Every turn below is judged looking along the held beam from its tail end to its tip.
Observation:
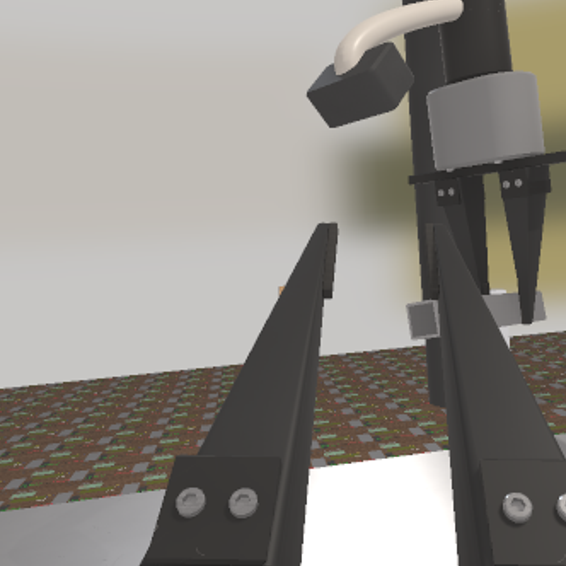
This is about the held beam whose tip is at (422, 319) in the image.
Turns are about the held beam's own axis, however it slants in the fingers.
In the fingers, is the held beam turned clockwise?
yes

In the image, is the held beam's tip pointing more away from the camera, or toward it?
toward
